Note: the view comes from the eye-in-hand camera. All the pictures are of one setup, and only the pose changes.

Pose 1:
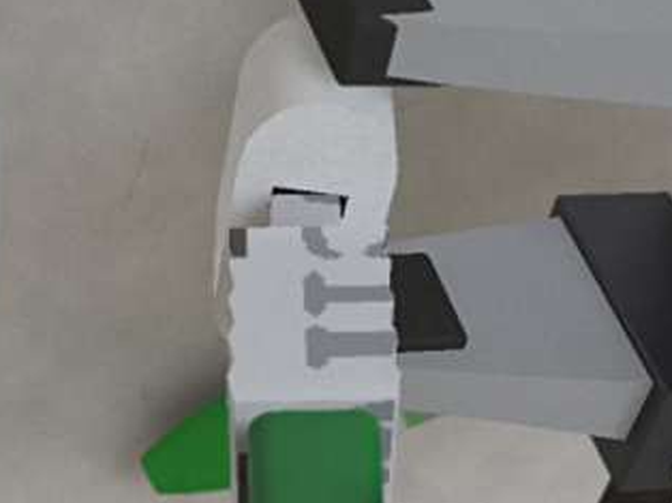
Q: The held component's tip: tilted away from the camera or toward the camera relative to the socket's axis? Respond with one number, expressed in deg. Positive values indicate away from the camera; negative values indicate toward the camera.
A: 0

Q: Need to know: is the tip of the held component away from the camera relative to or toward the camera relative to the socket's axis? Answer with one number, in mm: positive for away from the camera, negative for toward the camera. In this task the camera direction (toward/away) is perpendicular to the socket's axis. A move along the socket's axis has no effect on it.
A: 0
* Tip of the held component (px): [304, 221]

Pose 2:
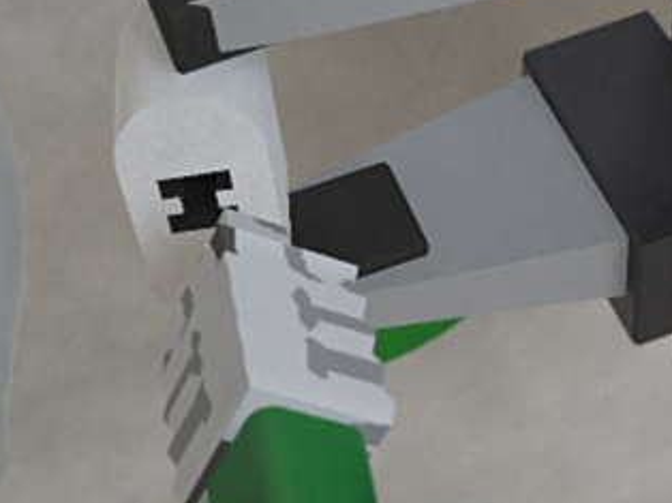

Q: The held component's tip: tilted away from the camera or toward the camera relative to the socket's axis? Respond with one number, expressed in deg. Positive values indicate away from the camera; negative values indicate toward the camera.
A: +9

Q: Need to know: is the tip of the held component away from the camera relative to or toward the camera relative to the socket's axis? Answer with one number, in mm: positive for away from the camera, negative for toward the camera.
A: -1
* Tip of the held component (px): [241, 242]

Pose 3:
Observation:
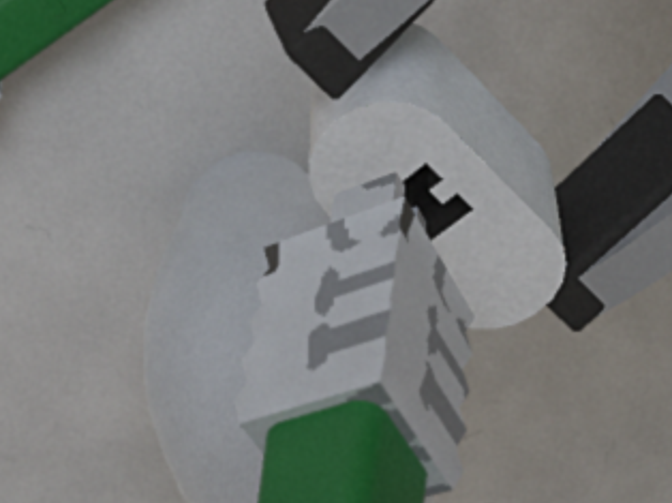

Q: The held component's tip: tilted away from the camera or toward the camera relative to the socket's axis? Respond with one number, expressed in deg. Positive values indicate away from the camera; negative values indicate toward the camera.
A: -4

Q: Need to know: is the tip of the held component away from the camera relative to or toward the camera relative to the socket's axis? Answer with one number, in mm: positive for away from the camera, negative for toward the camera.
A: -4
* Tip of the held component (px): [380, 206]
